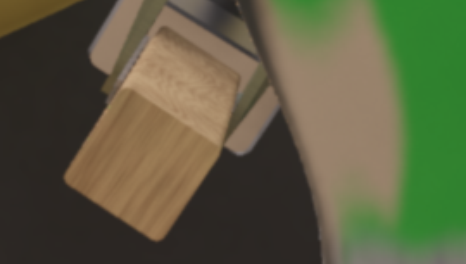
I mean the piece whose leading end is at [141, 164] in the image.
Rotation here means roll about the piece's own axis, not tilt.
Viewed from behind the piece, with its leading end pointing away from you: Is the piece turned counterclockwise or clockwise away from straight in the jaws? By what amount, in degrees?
counterclockwise, 2.3 degrees
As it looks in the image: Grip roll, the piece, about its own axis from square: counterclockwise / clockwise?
clockwise
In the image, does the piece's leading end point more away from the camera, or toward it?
toward
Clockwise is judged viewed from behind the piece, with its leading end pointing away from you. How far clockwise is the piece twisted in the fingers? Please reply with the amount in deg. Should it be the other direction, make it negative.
-2.3
